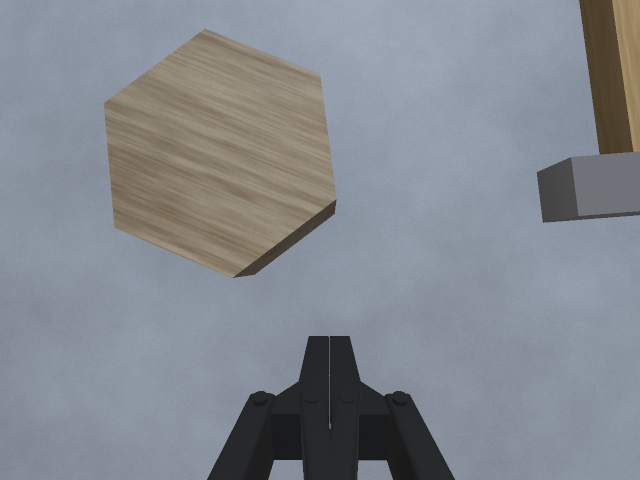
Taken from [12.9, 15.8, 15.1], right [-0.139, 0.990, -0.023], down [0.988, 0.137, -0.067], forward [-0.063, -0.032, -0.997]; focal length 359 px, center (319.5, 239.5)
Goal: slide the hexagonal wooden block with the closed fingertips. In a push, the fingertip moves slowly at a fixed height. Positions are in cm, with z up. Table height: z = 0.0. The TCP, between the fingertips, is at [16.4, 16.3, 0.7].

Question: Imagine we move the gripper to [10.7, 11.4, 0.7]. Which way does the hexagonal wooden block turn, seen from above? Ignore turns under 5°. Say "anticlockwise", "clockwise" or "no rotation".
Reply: clockwise
